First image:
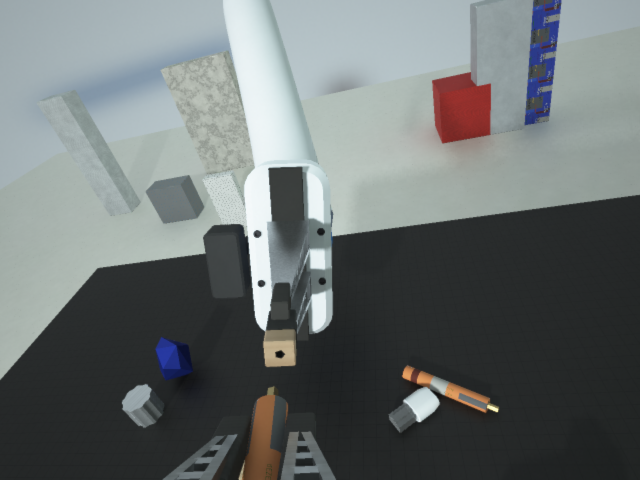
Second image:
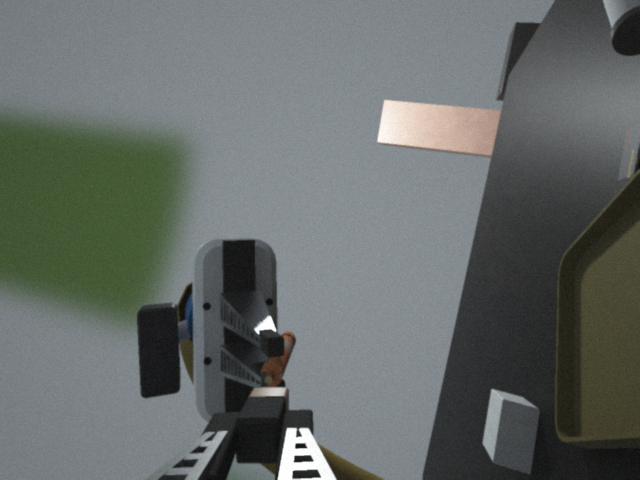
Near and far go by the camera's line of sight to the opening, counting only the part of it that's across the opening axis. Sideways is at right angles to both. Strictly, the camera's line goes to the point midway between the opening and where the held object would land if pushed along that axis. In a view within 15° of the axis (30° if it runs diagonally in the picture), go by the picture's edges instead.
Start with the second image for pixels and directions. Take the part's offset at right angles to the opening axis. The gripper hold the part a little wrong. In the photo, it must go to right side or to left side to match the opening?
Right side
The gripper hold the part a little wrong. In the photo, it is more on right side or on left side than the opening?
Left side
